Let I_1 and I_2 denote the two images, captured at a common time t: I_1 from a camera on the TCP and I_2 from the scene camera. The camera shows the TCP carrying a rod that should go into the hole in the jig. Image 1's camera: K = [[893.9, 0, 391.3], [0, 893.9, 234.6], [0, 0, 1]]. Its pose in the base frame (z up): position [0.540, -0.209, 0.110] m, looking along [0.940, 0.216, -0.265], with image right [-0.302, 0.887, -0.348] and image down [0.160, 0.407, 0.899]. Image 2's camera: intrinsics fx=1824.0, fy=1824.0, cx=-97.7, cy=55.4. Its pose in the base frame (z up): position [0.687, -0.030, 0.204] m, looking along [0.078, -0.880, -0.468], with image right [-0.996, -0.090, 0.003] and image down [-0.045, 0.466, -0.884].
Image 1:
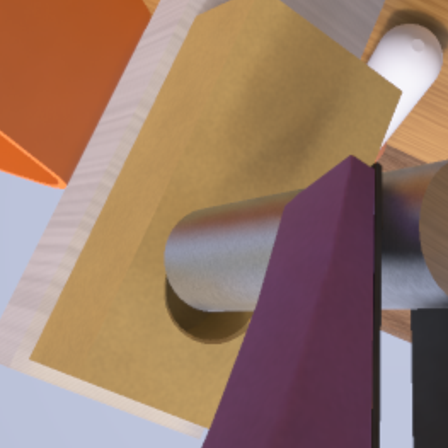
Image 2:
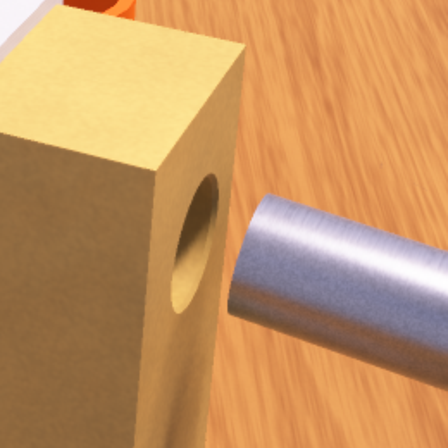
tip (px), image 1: [212, 259]
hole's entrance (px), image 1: [216, 289]
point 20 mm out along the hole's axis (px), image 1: [287, 296]
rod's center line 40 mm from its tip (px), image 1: [398, 239]
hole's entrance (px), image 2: [195, 243]
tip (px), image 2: [249, 253]
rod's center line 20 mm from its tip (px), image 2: [427, 314]
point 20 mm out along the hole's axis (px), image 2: [377, 290]
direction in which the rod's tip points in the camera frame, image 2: [-0.89, -0.29, 0.36]
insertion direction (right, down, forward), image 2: [-0.90, -0.21, 0.39]
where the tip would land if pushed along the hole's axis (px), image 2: [206, 242]
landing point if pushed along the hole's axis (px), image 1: [197, 258]

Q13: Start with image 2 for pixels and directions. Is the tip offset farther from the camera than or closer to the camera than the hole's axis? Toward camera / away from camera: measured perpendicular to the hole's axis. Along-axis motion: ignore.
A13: farther

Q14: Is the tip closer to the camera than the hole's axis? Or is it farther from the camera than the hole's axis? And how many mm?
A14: farther, 5.3 mm

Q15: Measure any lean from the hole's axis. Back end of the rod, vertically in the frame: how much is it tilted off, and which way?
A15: 4°, down

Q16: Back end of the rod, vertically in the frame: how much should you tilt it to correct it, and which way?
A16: 4°, up

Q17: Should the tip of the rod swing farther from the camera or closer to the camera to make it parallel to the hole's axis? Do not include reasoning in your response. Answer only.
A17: farther

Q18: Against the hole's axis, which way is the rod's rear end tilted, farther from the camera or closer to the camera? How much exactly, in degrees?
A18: farther, 2°
